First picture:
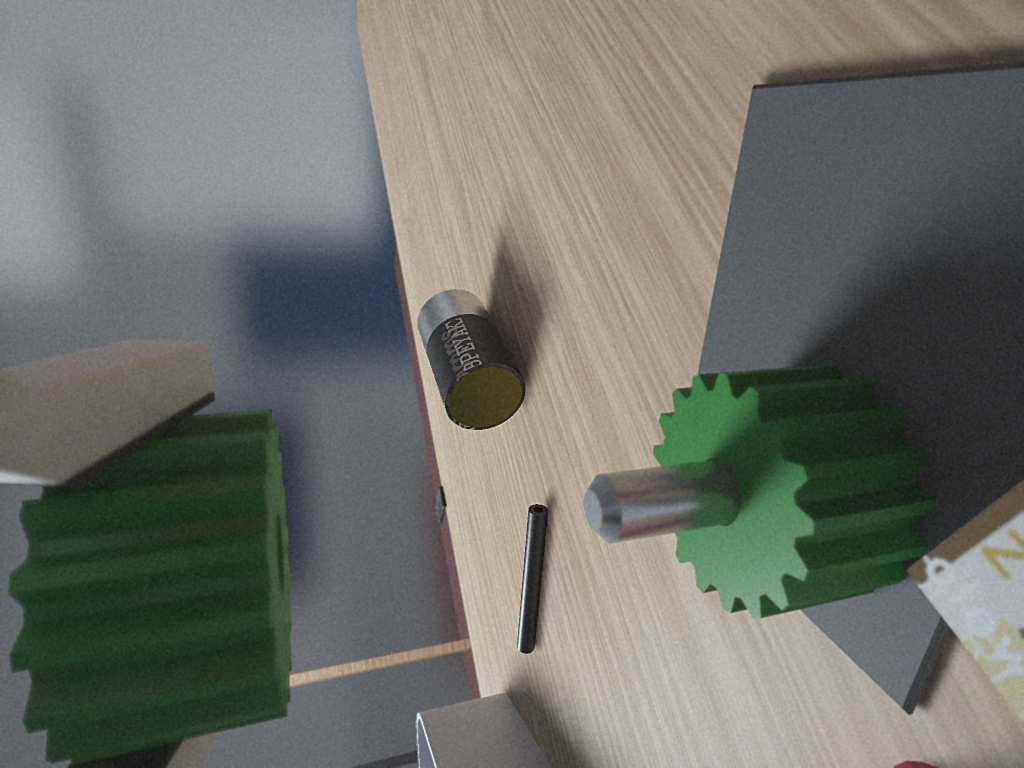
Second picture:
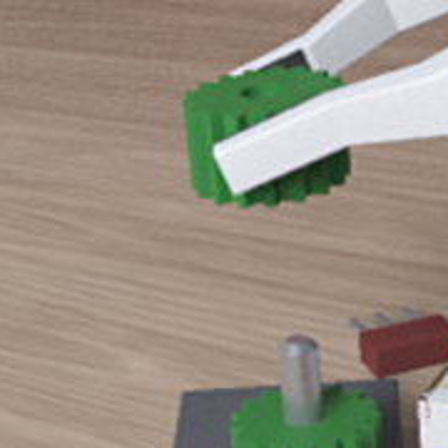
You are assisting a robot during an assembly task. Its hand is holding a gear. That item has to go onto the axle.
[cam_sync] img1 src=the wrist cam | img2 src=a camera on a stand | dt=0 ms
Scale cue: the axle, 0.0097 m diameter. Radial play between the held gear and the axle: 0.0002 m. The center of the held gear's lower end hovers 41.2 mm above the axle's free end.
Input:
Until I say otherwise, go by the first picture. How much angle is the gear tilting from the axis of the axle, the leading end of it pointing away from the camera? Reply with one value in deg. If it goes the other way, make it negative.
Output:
0

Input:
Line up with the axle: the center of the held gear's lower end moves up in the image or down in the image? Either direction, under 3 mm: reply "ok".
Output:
ok

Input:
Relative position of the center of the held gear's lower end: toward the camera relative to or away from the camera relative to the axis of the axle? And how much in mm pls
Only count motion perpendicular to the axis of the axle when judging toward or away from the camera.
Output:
Away, 3.1 mm

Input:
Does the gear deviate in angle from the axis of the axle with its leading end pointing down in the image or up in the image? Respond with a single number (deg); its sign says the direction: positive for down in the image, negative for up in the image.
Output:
0
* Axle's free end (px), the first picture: (592, 510)
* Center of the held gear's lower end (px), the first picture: (280, 553)
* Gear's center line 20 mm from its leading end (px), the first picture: (93, 580)
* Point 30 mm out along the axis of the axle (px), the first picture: (374, 542)
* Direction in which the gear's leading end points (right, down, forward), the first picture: [0.95, -0.07, 0.30]
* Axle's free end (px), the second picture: (297, 339)
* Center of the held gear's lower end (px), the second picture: (270, 179)
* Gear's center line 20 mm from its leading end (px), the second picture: (263, 93)
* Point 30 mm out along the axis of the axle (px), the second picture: (286, 221)
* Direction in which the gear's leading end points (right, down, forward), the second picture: [0.14, 0.88, 0.45]
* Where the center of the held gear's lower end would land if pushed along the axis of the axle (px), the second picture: (285, 342)
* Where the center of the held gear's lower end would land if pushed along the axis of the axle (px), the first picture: (583, 509)
